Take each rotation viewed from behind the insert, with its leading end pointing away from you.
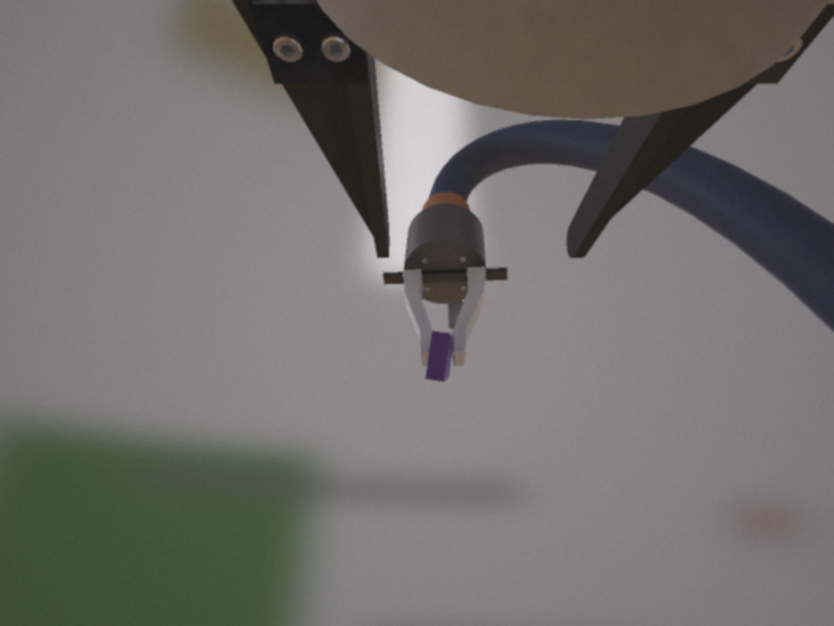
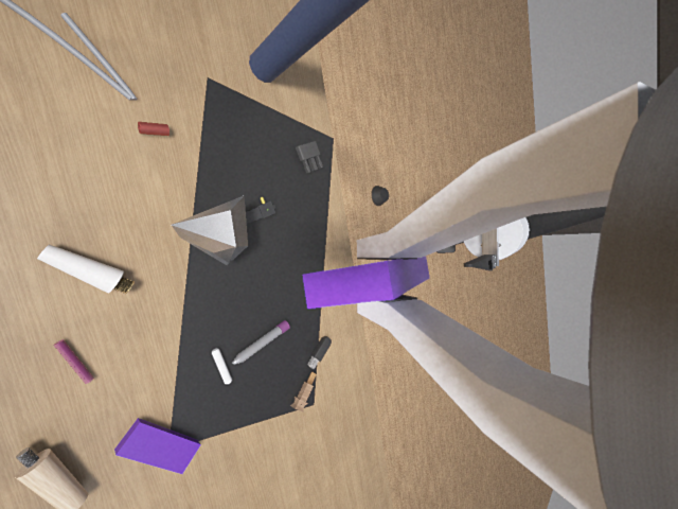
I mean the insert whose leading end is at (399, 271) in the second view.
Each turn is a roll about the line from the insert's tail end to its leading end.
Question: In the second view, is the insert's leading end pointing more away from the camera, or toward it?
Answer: Away
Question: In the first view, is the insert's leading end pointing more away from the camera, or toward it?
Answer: Toward
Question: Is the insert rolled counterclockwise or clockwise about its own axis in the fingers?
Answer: Counterclockwise
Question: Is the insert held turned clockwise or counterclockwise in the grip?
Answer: Counterclockwise
